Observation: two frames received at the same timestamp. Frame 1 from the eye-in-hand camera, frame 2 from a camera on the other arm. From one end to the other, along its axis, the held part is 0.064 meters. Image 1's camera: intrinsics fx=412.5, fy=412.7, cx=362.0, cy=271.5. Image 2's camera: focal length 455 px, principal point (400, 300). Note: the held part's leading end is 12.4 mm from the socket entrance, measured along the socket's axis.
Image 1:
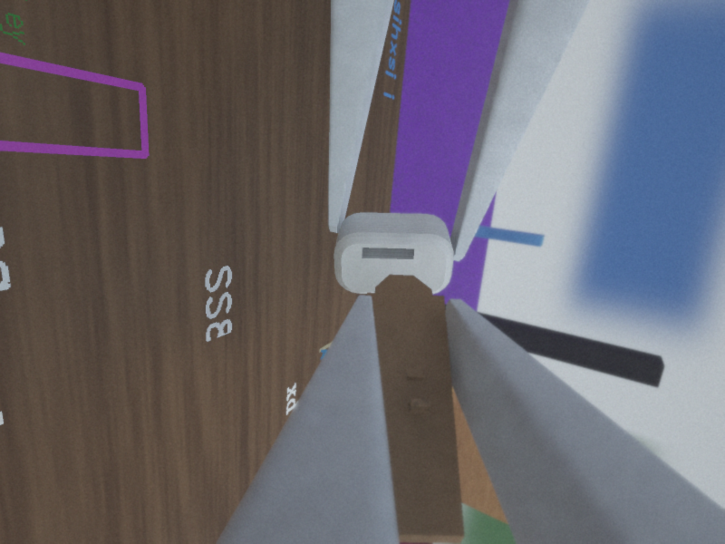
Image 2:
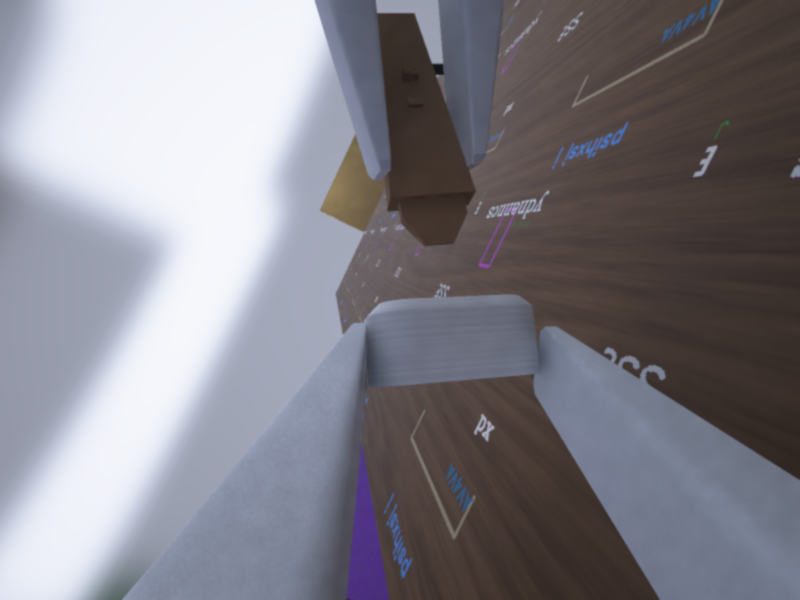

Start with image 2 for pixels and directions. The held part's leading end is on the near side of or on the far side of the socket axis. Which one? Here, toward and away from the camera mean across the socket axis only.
near side
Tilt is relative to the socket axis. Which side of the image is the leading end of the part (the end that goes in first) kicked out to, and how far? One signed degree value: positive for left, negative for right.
-5°
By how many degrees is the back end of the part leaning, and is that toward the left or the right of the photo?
5°, toward the left.
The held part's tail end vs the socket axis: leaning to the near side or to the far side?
far side
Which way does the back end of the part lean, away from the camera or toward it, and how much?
Away from the camera, 6 degrees.
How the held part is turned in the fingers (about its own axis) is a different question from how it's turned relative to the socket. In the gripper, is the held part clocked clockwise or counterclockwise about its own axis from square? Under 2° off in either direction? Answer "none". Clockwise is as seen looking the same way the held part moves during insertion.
none
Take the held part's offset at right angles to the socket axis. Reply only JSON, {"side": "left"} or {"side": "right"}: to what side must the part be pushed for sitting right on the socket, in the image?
{"side": "right"}
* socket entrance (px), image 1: (387, 253)
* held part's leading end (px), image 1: (401, 276)
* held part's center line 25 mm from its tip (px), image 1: (409, 347)
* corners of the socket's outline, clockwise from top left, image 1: (361, 247), (414, 248), (413, 259), (361, 258)
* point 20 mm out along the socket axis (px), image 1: (387, 291)
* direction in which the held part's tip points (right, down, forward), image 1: [0.00, -0.64, 0.77]
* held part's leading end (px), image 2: (439, 244)
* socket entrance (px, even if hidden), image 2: (461, 298)
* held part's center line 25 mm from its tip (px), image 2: (420, 146)
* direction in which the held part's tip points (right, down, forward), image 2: [0.16, 0.95, -0.28]
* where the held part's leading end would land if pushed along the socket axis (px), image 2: (444, 299)
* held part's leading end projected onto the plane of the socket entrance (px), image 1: (400, 254)
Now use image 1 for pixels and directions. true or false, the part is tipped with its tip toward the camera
true
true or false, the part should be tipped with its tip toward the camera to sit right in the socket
false
